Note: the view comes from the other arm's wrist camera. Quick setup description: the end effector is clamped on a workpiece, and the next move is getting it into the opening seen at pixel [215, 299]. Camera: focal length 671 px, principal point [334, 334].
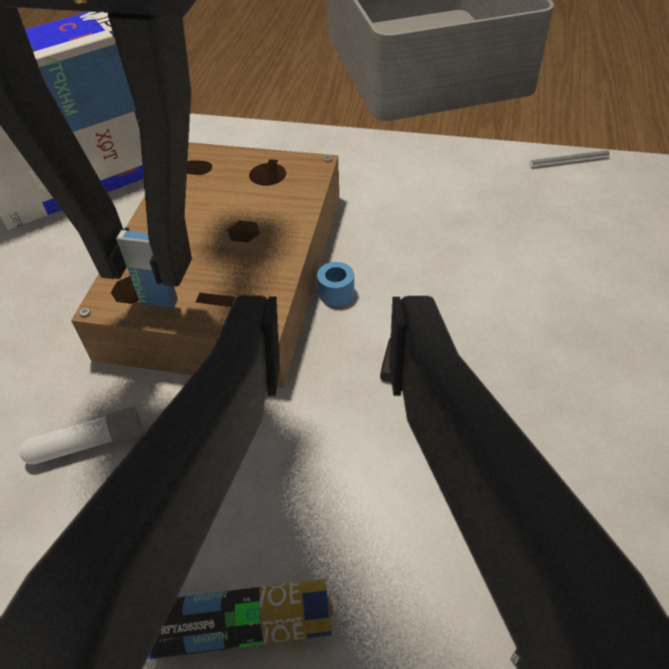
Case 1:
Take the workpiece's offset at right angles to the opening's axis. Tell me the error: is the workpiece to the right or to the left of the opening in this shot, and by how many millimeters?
To the left, 26.9 millimeters
